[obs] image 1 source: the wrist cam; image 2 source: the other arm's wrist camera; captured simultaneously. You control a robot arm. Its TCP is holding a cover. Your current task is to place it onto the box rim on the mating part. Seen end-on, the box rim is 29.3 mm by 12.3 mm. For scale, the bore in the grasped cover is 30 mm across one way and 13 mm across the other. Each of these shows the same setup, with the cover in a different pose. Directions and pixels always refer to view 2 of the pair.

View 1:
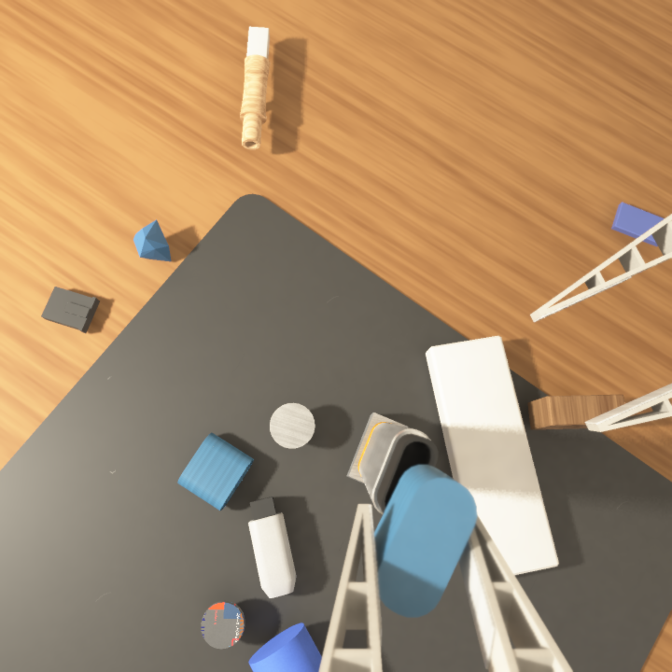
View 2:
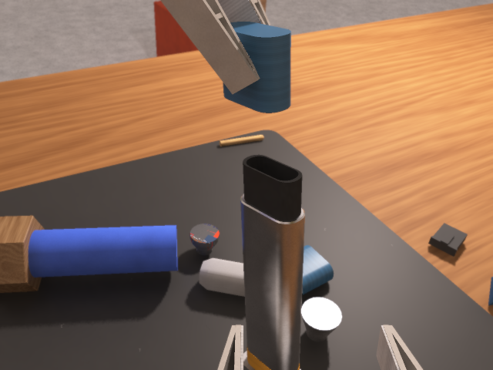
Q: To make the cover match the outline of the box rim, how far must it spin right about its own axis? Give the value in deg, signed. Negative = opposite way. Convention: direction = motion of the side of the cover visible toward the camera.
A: 5

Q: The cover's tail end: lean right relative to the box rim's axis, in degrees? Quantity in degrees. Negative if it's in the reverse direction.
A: -1

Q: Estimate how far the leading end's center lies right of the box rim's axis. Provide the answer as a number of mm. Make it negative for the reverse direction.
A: -6.0
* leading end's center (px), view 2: (256, 100)

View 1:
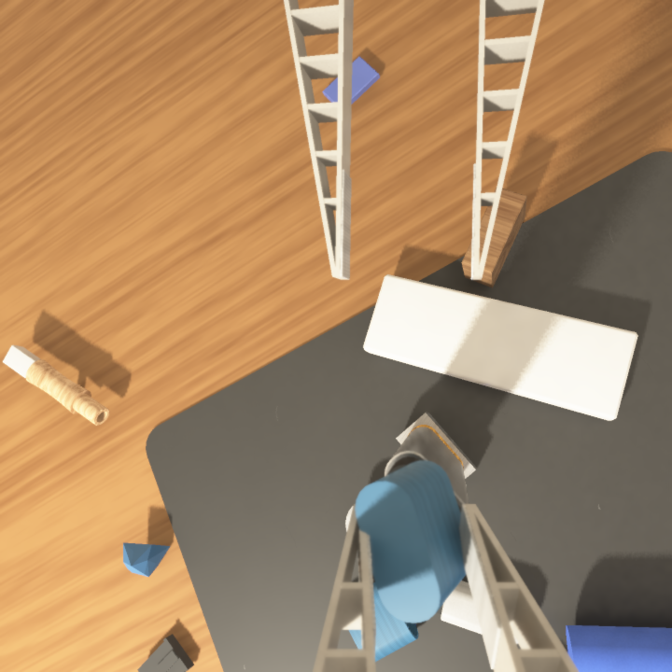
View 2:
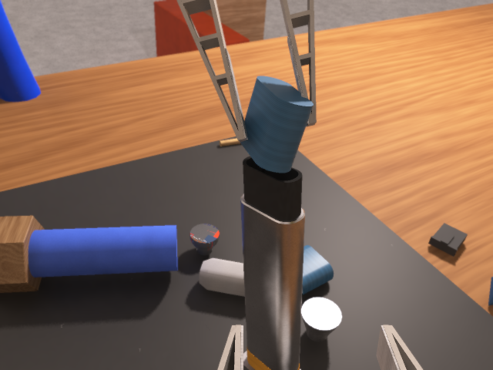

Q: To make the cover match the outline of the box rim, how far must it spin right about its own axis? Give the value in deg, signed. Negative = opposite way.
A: 23

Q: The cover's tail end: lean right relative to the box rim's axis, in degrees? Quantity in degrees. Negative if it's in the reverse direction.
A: 17

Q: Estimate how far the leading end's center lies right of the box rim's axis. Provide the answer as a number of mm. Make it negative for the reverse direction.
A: -3.2
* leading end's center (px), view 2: (263, 154)

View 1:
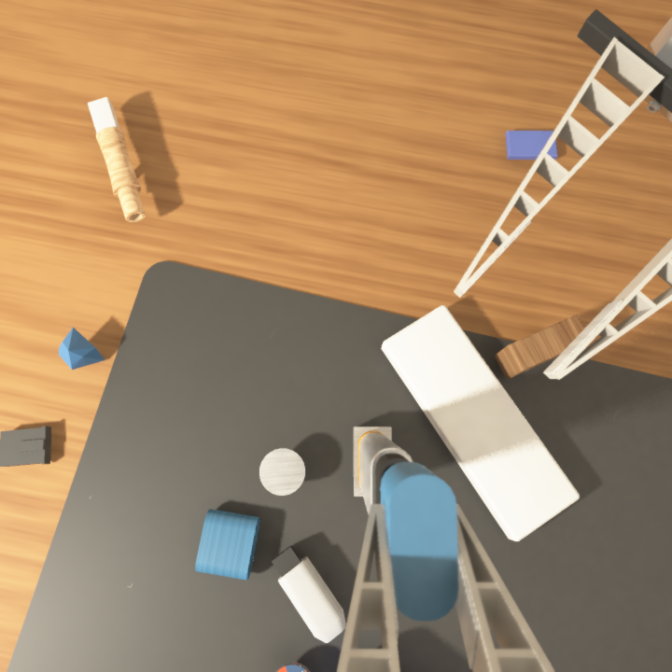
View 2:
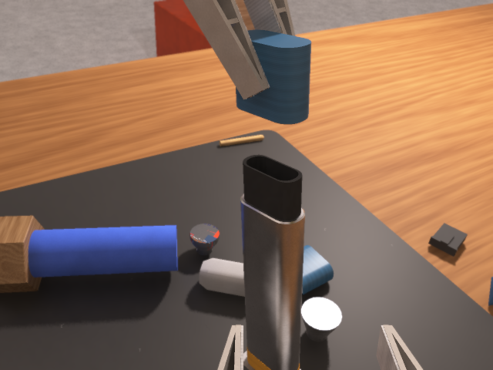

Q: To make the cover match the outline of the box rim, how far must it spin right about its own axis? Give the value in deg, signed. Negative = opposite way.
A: 0

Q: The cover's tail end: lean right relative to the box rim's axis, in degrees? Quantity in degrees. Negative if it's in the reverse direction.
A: 0

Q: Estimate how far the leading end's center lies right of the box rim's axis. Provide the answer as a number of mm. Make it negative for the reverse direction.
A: 0.0
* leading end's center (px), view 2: (271, 110)

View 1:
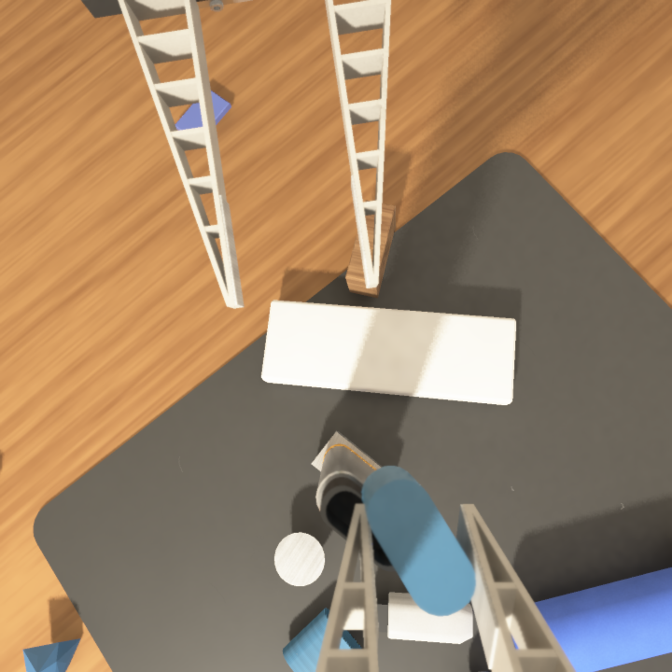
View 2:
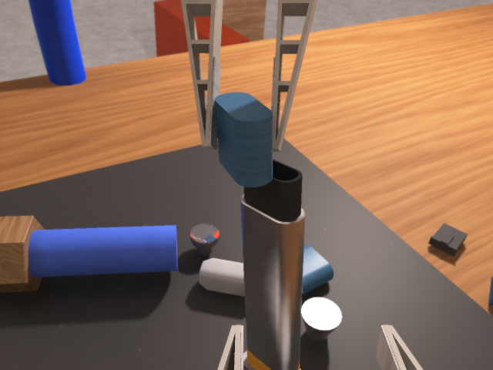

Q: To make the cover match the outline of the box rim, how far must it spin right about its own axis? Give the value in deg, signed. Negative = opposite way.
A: 21

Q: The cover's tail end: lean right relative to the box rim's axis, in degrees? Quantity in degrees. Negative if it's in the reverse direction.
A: 0

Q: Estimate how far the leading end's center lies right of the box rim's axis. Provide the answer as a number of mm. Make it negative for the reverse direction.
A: -11.2
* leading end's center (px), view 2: (244, 168)
